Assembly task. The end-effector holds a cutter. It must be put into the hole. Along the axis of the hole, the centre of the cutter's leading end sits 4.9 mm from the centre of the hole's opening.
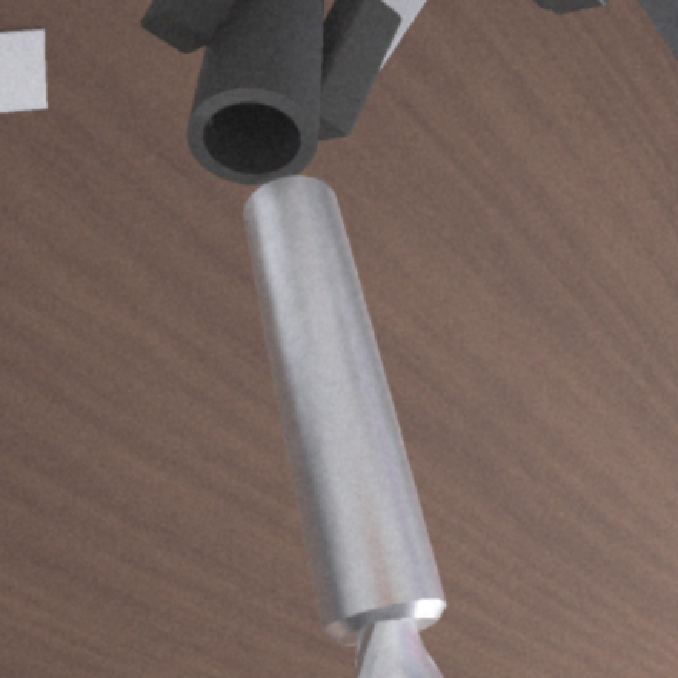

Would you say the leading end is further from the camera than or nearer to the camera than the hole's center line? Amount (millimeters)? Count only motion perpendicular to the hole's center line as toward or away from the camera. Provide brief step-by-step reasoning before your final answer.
Leading end at x=288, y=203, hole at x=251, y=139
Gap along the axis ≈ 4.9 mm
Pushed straight in, it lands at x=290, y=177
Its miss has a component of 33.9 px further from the camera
Scale that way ≈ 5.43 px/mm
Offset = 33.9 / 5.43 = 6.2 mm
Answer: 6.2 mm further
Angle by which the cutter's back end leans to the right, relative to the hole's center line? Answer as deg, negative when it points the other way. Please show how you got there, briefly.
Leading end at x=288, y=203
50 mm back along its center line: x=373, y=573
If it were straight, that would be at x=265, y=580
The difference has a component of 107.5 px to the right
At about 10.06 px/mm, that's 107.5 / 10.06 = 10.7 mm
Its back end leans asin(10.7 / 50) = 12° that way, so its leading end points to the left
Answer: +12
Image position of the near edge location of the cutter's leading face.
x=292, y=176
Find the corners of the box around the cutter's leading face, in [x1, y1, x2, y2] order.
[251, 176, 325, 228]
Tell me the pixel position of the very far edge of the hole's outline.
x=249, y=173
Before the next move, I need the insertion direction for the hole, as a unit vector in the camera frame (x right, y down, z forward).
[0.01, -0.84, 0.54]
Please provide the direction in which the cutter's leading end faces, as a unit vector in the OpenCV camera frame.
[-0.20, -0.83, 0.51]
